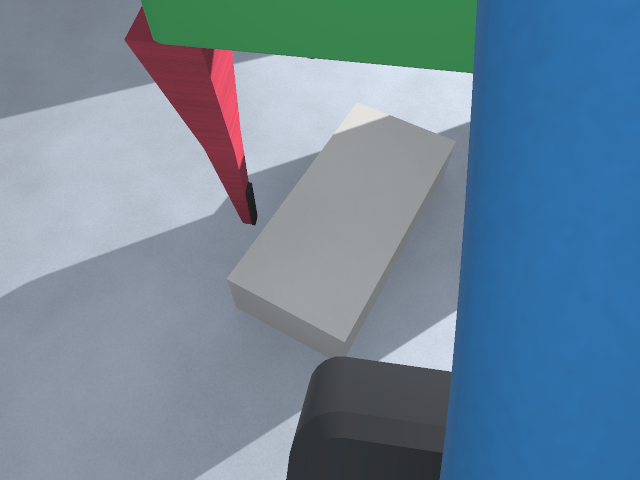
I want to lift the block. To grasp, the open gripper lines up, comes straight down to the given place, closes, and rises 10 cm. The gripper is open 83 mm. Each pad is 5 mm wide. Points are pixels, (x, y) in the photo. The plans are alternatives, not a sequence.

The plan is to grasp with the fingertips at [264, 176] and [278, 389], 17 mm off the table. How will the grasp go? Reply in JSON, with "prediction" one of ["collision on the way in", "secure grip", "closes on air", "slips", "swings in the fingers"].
{"prediction": "slips"}

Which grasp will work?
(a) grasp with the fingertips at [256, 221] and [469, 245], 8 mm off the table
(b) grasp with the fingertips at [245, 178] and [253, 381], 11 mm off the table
(a)

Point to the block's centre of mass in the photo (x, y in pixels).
[349, 221]

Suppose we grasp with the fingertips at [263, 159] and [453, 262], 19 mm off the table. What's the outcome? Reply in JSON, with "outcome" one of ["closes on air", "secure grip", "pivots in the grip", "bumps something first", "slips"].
{"outcome": "secure grip"}

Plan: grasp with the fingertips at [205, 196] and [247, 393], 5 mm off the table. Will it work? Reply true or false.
false

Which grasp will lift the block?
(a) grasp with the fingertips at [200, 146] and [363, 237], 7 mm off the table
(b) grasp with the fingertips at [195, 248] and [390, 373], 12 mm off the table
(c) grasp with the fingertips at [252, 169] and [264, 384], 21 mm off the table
(b)

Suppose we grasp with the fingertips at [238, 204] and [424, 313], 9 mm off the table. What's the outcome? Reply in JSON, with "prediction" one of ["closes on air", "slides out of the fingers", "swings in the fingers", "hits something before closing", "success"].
{"prediction": "success"}

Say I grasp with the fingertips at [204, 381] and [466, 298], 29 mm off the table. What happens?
The fingers miss it, and close on air.

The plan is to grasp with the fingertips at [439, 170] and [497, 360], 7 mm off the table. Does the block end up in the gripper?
No.

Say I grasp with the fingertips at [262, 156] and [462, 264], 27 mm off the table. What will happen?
The fingers miss it, and close on air.
